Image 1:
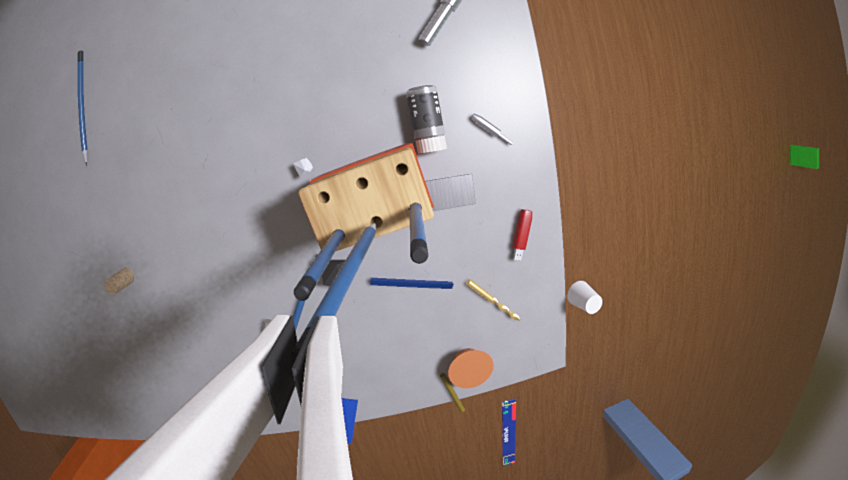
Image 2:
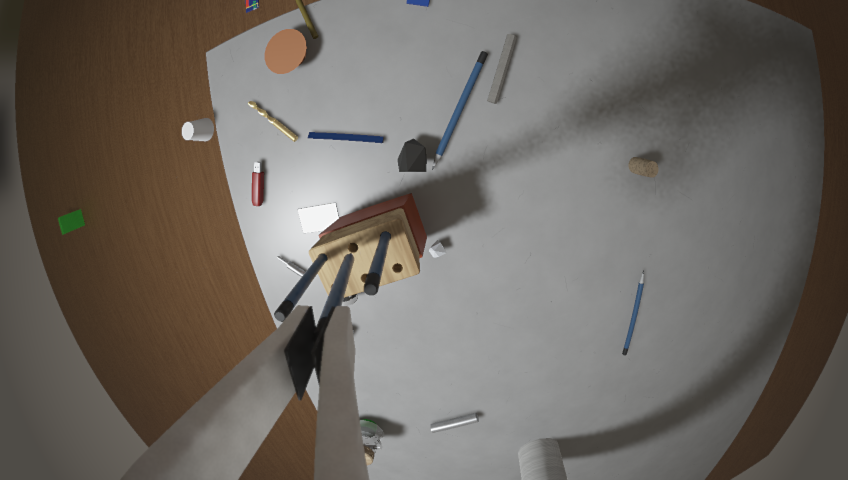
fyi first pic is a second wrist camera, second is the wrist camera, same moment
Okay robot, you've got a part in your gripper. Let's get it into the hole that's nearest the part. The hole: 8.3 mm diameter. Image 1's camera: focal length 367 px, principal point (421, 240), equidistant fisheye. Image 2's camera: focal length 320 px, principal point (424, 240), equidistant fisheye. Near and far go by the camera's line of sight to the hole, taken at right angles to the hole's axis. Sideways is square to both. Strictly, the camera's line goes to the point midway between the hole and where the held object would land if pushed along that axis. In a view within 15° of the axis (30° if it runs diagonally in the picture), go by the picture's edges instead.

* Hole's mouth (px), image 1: (376, 222)
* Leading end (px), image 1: (375, 223)
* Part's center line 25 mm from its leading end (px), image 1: (367, 236)
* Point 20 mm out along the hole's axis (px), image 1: (373, 229)
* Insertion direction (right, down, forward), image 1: [-0.03, -0.29, 0.96]
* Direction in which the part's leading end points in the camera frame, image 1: [0.07, -0.37, 0.93]
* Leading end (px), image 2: (351, 253)
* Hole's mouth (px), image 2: (353, 247)
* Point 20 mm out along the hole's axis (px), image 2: (348, 256)
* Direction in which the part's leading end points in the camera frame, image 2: [-0.13, -0.20, 0.97]
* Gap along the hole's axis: 8.5 mm
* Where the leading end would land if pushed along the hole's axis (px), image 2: (353, 249)
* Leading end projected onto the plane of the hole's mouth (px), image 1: (376, 220)
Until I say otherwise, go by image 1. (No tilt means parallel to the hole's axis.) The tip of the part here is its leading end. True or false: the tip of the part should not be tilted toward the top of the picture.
True
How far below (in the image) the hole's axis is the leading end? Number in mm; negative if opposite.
-1.5
